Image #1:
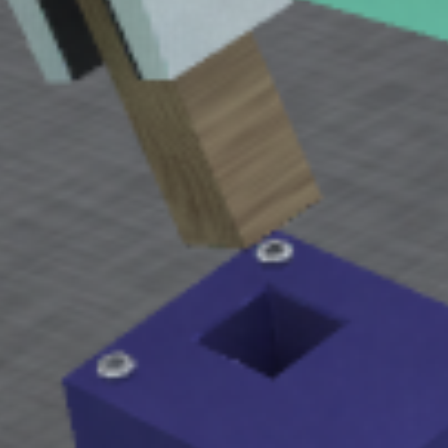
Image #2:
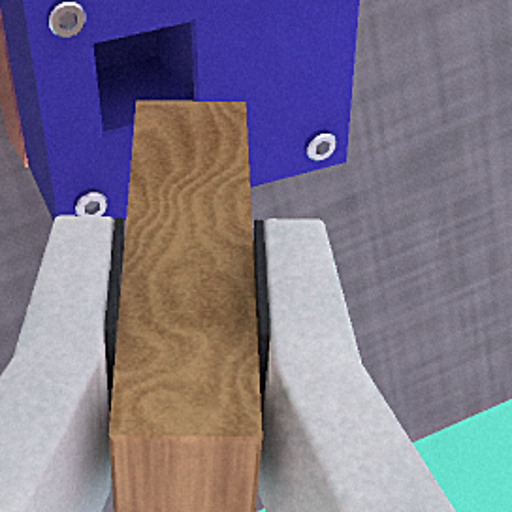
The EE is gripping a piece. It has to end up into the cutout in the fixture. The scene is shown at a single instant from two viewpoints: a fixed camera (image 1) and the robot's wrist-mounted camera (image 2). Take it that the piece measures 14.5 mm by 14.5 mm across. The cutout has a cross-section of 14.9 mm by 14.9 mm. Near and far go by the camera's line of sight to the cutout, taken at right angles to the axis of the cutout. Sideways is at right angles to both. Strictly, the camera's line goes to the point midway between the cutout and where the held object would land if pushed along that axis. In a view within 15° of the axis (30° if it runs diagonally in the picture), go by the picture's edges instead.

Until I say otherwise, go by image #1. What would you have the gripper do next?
Tilt the piece's rear end 14° right and 16° toward the camera, pivoting on its leading end. Turn it 3° counterclockwise, as seen from its rear end. Then guide it straight in.
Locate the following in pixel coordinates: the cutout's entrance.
x=269, y=329
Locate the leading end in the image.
x=253, y=223
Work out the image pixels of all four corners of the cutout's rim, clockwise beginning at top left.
x=195, y=338, x=267, y=285, x=344, y=321, x=272, y=375
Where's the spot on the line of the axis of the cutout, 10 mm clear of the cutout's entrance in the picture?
x=260, y=272
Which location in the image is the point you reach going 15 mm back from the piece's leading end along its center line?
x=212, y=127
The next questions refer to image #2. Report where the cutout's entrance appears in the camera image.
x=147, y=79
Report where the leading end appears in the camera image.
x=190, y=144
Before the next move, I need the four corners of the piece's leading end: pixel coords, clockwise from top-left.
x=139, y=101, x=241, y=102, x=237, y=185, x=141, y=183
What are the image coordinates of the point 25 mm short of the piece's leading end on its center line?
x=188, y=265
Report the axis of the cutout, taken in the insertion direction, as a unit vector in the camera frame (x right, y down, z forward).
[-0.33, -0.65, 0.68]
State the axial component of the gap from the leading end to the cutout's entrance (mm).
18.2
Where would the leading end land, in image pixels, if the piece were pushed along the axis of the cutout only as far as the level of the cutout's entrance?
x=147, y=79
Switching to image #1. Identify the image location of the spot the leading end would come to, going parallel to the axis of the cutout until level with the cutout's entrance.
x=270, y=329
